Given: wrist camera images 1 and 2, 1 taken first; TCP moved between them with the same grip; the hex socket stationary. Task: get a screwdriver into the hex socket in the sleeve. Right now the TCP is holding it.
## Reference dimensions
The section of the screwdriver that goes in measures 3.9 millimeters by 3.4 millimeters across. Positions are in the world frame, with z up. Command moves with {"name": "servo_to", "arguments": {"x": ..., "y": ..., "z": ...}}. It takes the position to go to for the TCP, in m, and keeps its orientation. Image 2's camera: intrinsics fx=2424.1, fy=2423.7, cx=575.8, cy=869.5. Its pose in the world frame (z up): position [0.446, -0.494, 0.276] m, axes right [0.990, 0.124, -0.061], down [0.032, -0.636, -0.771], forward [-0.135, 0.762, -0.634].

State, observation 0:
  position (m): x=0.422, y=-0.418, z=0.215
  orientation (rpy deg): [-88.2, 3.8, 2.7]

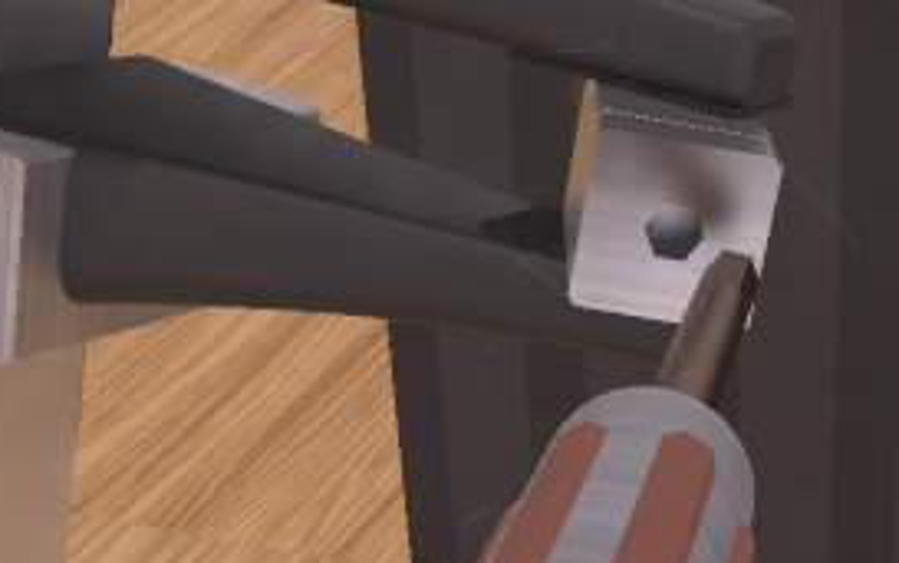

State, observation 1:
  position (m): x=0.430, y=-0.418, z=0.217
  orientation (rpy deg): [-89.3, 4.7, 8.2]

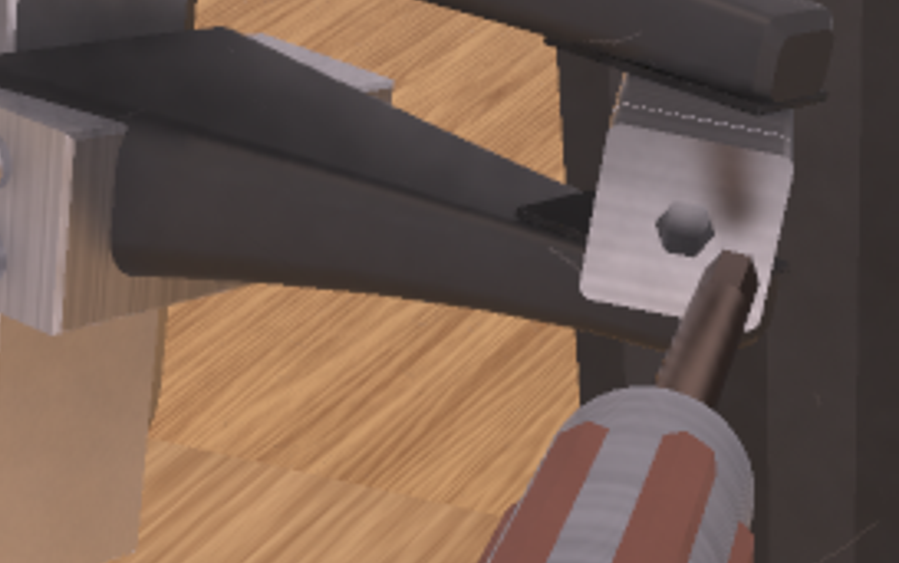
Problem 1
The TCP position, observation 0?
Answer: x=0.422, y=-0.418, z=0.215
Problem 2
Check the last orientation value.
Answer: [-89.3, 4.7, 8.2]
